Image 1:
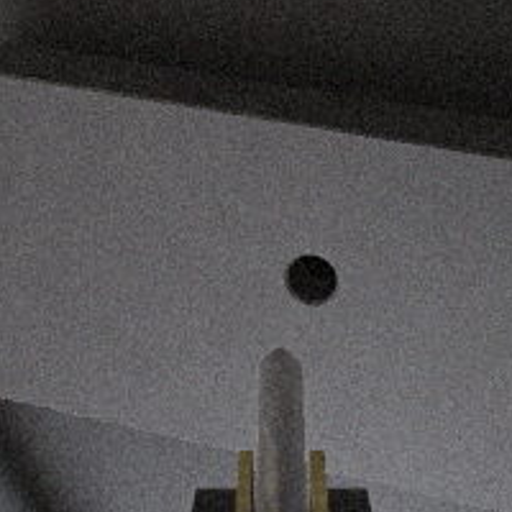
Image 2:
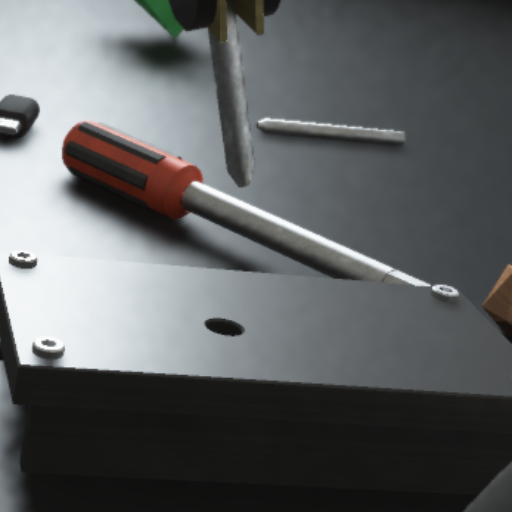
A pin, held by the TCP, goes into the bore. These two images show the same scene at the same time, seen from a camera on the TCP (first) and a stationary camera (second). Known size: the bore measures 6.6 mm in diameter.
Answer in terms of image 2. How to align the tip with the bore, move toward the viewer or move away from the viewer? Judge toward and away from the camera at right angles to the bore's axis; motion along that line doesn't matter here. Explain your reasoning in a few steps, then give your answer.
Image 2: tip at [243, 185], bore at [224, 326]
Image 1: tip at [279, 354], bore at [311, 279]
Let g be the gap along the axis, d the offset away from image 2's camera, and s the offset to the right in image 2
s ≈ -2.0 mm
In image 2 it looks 23.8 mm out along the axis: 0.92 g + 0.39 d = 23.8
In image 1 it looks 8.5 mm out along the axis: 0.47 g + 0.88 d + 0.09 s = 8.5
Solving: g = 28.0 mm, d = -5.1 mm
So: Away

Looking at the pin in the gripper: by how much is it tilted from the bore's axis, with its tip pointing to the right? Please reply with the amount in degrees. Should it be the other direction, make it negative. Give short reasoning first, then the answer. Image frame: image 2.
Tip at [243, 185]
20 mm back along its center line: [227, 65]
If it were straight, that would be at [268, 68]
The difference has a component of 40.9 px to the left
At about 6.2 px/mm, that's 40.9 / 6.2 = 6.6 mm
Its rear end leans asin(6.6 / 20) = 19° that way, so its tip points to the right
So: +19

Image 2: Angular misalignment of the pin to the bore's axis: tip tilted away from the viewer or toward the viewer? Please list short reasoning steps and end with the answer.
If it were straight, the pin would be seen about 73° from end-on
It's seen about 78° from end-on
Its rear end leans 78 - 73 = 5° away from the viewer, so its tip points toward the viewer
So: Toward

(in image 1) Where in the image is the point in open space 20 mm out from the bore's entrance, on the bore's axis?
[267, 348]

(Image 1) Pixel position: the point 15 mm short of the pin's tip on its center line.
[280, 453]

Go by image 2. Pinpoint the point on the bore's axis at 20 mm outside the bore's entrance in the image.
[247, 223]

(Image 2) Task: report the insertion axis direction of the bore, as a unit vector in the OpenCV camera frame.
[-0.14, 0.88, 0.45]

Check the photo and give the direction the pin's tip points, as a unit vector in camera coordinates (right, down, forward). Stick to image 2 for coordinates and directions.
[0.17, 0.93, 0.32]

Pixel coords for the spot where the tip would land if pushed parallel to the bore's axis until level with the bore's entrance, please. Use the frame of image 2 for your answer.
[211, 335]

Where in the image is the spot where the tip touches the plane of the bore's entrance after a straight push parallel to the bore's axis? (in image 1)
[340, 255]

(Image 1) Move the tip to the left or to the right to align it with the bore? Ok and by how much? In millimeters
3.8 mm left

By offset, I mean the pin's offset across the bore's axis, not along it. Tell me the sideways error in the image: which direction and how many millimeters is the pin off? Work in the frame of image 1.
Right, 3.8 mm
